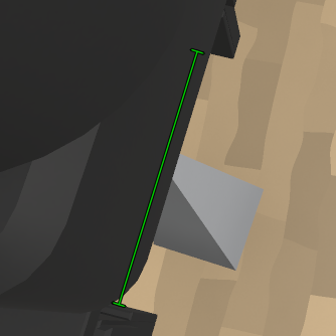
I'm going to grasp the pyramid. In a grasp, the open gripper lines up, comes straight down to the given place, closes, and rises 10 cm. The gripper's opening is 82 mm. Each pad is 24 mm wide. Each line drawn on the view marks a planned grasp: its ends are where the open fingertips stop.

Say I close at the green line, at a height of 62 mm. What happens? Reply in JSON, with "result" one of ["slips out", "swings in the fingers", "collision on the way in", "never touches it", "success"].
{"result": "success"}
